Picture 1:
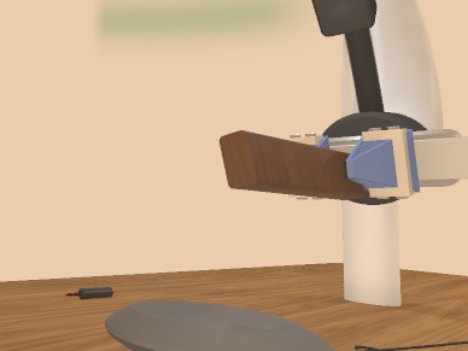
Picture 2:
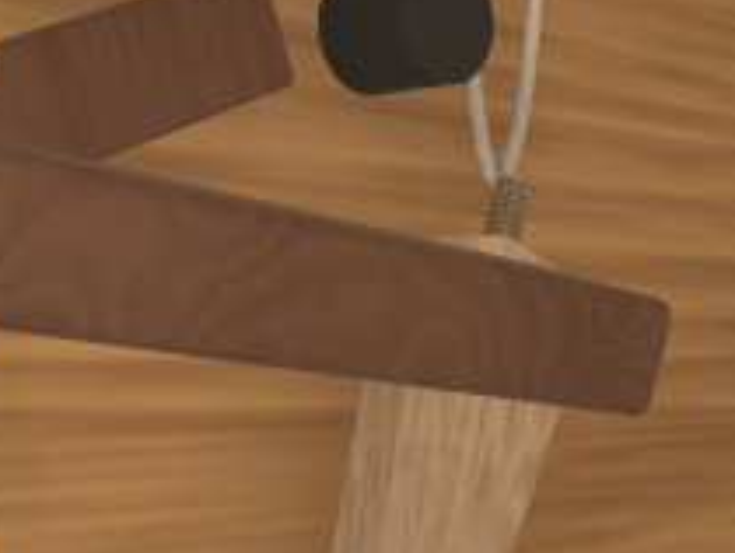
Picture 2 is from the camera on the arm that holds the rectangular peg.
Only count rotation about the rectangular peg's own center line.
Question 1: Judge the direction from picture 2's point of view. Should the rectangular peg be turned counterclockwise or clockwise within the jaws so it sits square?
counterclockwise
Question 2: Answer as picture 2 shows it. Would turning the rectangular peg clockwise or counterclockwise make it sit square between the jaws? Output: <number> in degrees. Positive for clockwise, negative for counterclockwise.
-10
